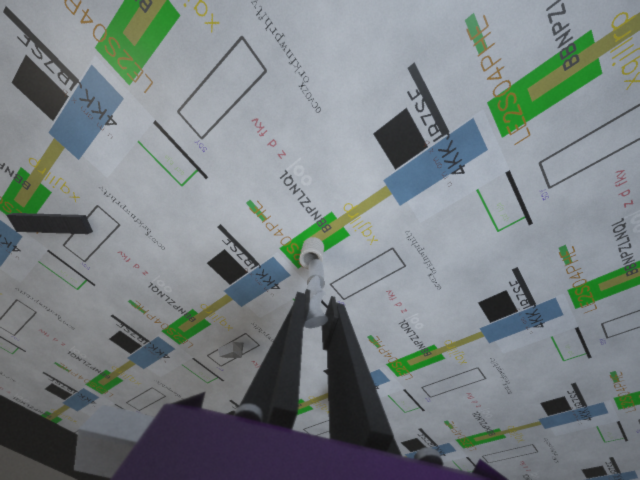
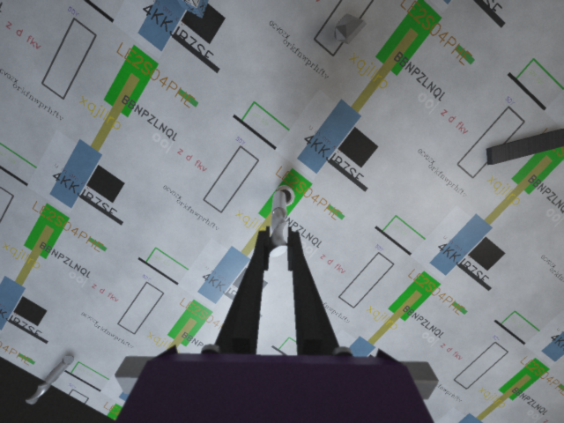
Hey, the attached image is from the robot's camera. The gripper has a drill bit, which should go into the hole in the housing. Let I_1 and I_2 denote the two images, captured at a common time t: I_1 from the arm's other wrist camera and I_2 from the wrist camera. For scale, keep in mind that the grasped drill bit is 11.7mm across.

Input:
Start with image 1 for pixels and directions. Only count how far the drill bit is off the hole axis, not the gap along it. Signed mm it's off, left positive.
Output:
-4.7 mm

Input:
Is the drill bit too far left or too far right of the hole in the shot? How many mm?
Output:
Right, 4.7 mm

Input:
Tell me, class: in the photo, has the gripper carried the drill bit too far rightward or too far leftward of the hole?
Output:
It has carried it too far rightward.

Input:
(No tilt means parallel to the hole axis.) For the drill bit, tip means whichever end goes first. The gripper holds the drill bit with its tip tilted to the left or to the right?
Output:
The tip is tilted to the left.

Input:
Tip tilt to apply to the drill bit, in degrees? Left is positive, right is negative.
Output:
-2°

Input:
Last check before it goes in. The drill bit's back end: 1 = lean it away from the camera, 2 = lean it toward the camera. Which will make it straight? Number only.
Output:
1

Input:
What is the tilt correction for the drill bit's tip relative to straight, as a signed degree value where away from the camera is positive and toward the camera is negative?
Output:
-15°
